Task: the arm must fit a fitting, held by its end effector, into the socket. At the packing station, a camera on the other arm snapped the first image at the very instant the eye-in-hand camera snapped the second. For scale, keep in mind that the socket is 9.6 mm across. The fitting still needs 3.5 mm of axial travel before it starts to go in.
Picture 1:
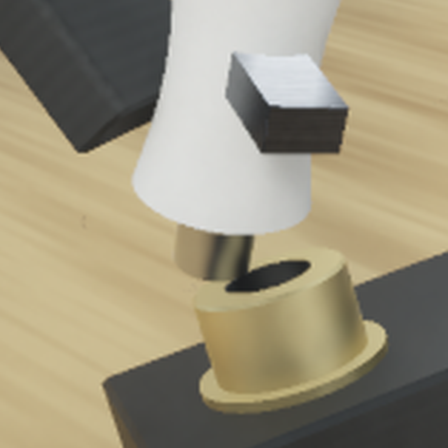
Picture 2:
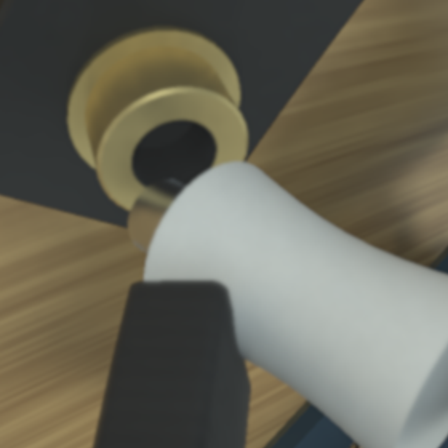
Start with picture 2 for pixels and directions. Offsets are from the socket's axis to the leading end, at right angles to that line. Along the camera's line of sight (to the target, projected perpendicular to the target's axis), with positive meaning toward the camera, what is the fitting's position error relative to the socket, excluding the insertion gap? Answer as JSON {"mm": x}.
{"mm": -3.5}

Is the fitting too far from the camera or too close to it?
Too far from the camera, by 3.5 mm.

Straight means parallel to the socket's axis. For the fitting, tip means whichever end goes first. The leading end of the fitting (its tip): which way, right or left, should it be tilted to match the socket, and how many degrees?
Right, 29°

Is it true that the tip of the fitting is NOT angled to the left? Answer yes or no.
no
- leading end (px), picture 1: x=211, y=262
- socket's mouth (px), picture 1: x=268, y=276
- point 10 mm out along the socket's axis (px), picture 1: x=242, y=190
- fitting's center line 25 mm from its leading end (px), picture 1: x=246, y=48
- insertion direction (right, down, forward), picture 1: [0.26, 0.94, 0.22]
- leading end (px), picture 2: x=155, y=213
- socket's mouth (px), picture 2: x=174, y=157
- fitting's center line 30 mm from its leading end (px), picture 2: x=380, y=345
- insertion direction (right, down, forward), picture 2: [-0.41, -0.70, 0.59]
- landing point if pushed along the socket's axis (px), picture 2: x=148, y=193
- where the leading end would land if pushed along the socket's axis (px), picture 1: x=220, y=292
